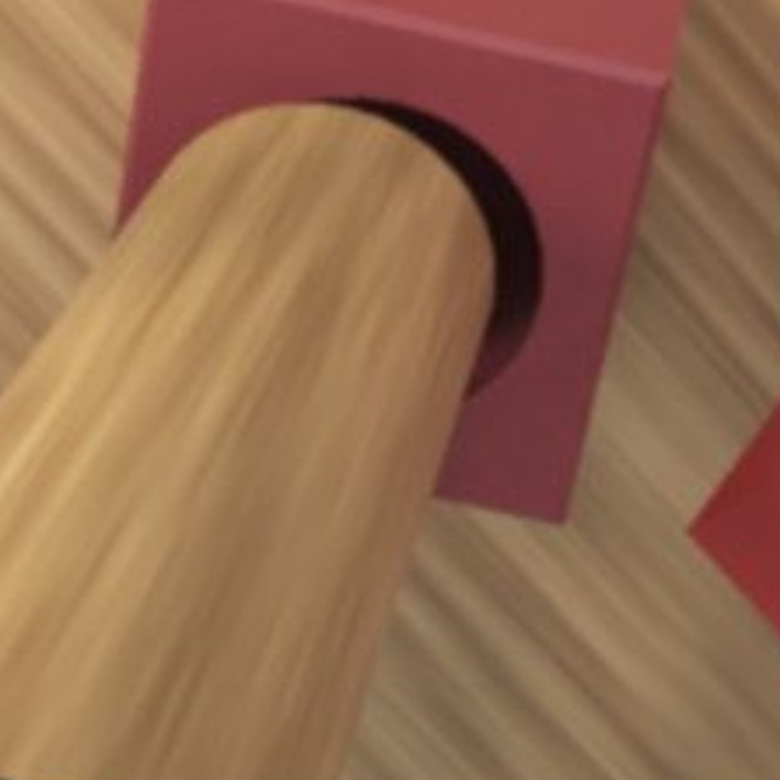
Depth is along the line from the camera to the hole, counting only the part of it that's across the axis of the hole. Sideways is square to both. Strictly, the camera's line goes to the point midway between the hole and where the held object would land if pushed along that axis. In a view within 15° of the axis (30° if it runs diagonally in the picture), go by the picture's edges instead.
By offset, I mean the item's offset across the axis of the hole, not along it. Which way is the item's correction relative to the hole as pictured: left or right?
Right
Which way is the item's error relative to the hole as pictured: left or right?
Left
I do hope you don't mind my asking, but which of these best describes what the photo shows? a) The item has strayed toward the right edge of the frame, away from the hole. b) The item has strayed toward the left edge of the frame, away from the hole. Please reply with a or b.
b
